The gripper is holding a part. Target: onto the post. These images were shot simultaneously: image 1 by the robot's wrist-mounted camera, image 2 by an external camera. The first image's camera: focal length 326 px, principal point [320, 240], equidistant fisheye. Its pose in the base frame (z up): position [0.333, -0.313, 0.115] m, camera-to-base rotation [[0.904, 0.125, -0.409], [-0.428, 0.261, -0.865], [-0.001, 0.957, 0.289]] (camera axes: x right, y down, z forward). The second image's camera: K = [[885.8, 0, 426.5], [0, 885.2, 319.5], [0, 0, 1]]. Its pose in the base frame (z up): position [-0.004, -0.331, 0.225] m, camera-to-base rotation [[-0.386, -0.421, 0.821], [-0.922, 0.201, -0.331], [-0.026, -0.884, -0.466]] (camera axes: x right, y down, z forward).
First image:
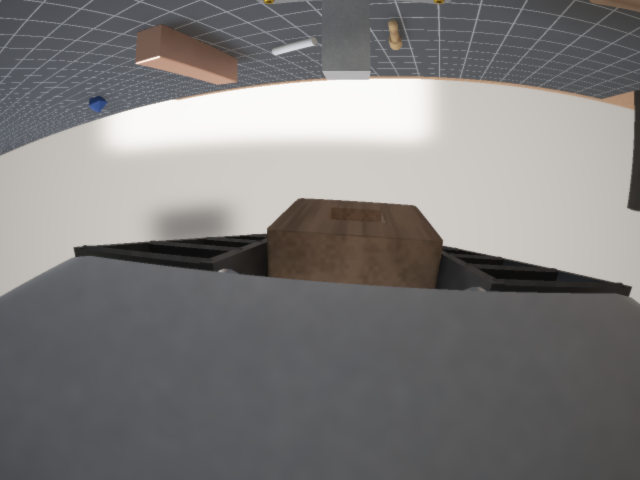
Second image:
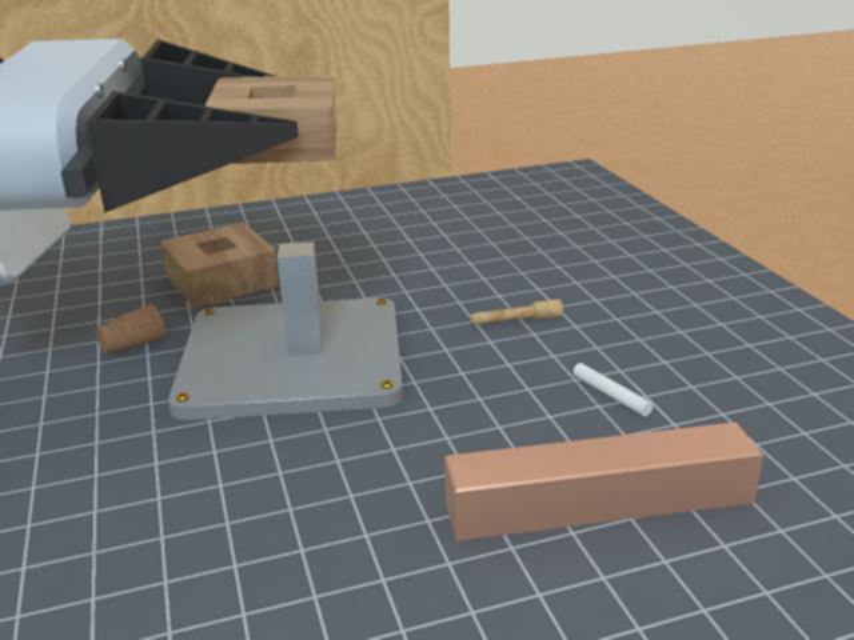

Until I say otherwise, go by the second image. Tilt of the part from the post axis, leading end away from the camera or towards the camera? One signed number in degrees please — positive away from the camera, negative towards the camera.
+2
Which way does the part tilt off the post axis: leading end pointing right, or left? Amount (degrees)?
Left, 1°
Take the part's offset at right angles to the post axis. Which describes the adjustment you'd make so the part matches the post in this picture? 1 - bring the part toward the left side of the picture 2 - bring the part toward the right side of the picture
2
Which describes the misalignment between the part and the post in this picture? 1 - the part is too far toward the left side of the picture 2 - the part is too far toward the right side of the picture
1
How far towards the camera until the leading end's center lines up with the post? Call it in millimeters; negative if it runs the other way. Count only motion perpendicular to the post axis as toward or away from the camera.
+3
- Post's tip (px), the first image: [347, 75]
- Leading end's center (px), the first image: [356, 214]
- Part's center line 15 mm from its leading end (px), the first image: [353, 262]
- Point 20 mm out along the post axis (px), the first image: [347, 143]
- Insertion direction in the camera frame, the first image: [0.00, -0.96, -0.29]
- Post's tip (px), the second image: [295, 249]
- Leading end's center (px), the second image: [277, 143]
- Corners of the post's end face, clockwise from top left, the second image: [279, 244], [313, 242], [312, 255], [277, 257]
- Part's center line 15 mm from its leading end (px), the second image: [273, 101]
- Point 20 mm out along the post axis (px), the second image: [290, 199]
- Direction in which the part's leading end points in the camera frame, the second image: [0.01, 0.87, 0.49]
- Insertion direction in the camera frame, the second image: [0.03, 0.88, 0.47]
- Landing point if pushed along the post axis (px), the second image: [288, 246]
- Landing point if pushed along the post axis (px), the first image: [358, 73]
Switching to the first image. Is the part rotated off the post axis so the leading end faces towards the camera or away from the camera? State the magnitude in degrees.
Towards, 1°
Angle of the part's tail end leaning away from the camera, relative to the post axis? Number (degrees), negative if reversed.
+1
